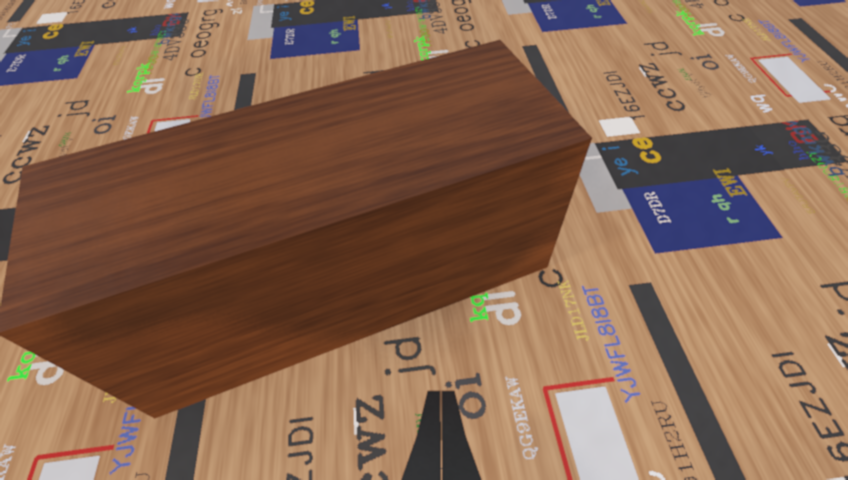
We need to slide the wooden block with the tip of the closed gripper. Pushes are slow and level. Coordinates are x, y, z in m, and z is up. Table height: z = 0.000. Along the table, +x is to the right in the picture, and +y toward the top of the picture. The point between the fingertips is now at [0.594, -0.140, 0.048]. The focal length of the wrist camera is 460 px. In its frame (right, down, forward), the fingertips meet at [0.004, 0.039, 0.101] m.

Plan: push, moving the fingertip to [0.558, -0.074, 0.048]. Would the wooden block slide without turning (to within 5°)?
Yes

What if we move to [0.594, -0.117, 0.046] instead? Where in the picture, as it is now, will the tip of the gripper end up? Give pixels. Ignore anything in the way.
[439, 325]
